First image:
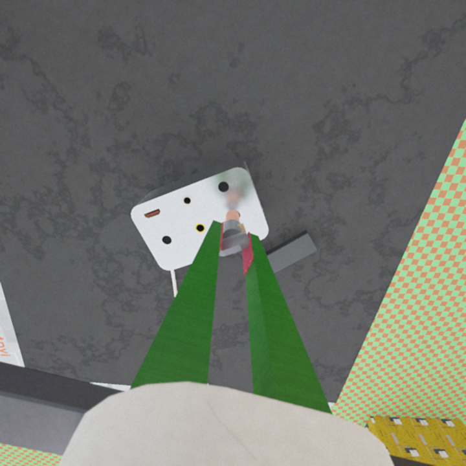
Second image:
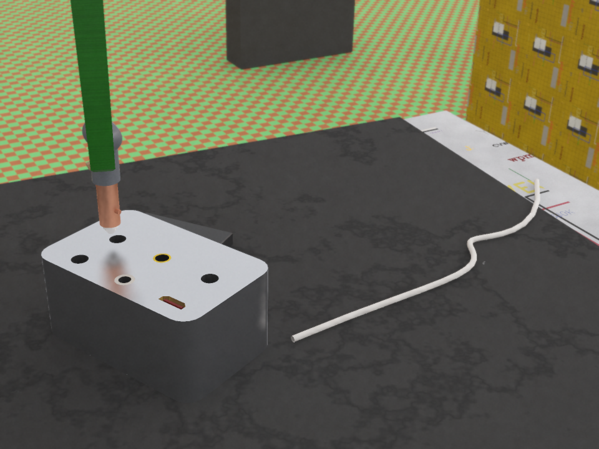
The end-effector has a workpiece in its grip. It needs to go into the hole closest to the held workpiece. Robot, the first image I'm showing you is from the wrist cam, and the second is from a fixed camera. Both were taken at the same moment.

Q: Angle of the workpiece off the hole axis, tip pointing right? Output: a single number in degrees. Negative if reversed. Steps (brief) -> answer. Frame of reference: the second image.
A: Tip at [111, 232]
30 mm back along its center line: [106, 179]
If it were straight, that would be at [106, 179]
The difference has a component of 0.0 px right
At about 2.06 px/mm, that's 0.0 / 2.06 = 0.0 mm
Its tail end leans asin(0.0 / 30) = 0° that way
Answer: 0

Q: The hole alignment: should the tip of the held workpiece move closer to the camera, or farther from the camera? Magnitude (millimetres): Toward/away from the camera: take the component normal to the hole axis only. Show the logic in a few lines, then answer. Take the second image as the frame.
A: The second image: tip at [111, 232], hole at [117, 239]
The first image: tip at [232, 213], hole at [235, 215]
Let g be the gap along the axis, d the offset away from the second image's camera, and s the offset to the right in the second image
s ≈ -3.0 mm
In the second image it looks 3.7 mm out along the axis: 0.87 g + 0.49 d = 3.7
In the first image it looks -2.0 mm across the axis (right is positive): 0.93 d - 0.37 s = -2.0
Solving: g = 6.1 mm, d = -3.3 mm
Answer: 3.3 mm farther

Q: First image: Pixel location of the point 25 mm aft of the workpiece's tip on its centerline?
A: [232, 225]

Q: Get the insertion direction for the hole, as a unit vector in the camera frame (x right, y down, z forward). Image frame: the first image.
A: [0.00, -0.42, 0.91]

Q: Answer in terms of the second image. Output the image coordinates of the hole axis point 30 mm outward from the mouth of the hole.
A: [113, 187]

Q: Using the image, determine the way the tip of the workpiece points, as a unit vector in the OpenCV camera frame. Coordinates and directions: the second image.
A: [-0.02, 0.88, 0.48]

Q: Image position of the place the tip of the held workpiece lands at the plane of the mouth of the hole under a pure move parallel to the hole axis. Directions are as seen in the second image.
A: [112, 242]

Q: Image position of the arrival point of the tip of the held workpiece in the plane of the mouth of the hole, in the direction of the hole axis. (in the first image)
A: [232, 210]
